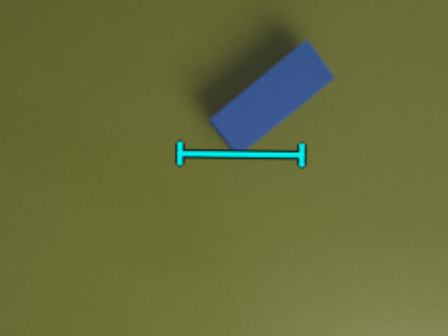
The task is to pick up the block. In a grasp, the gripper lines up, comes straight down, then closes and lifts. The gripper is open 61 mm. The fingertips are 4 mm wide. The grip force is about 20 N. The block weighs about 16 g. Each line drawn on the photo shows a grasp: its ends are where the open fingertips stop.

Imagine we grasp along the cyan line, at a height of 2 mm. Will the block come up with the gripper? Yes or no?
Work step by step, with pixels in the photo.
Open fingertips: (179, 153) and (301, 155)
Way in: clear.
The fingers overlap it by 12 mm from their tips.
They only catch its edge, so the first finger pushes it aside.
Answer: No
